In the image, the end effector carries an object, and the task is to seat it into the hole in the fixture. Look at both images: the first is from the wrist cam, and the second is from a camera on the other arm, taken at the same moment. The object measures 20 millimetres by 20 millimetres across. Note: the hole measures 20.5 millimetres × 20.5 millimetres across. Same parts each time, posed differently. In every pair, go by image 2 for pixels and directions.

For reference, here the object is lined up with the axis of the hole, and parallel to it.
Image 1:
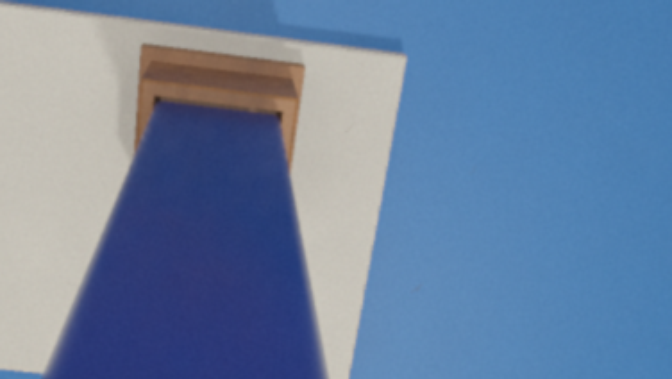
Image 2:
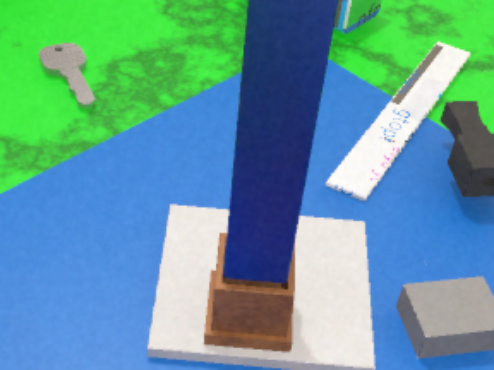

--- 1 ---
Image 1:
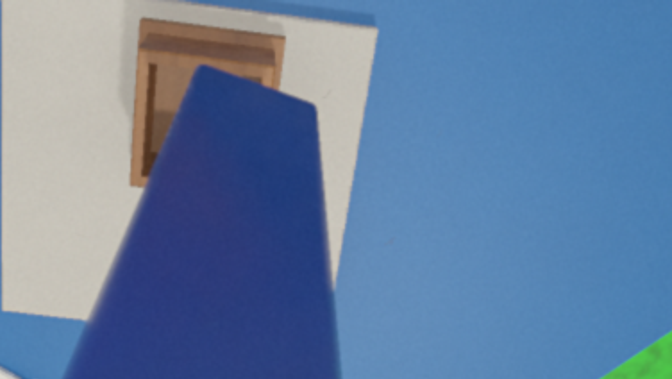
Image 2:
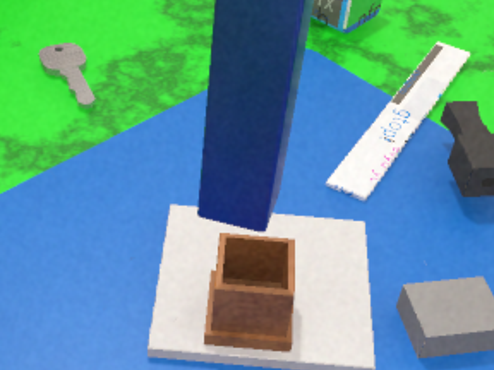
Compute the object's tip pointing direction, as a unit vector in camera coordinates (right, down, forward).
[-0.07, 0.67, 0.74]

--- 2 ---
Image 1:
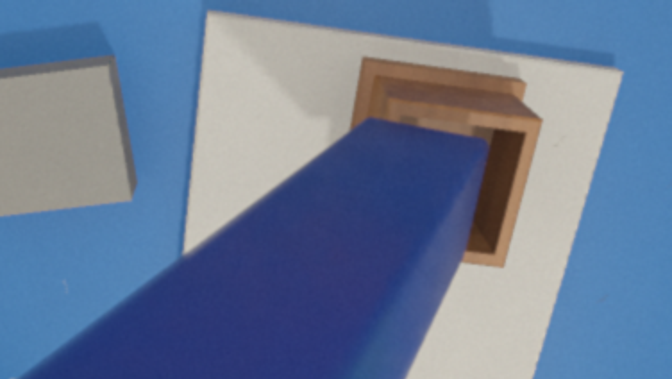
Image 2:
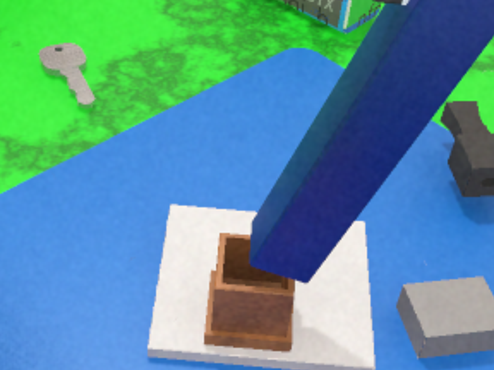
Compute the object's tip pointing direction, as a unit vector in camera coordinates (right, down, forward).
[-0.36, 0.58, 0.73]
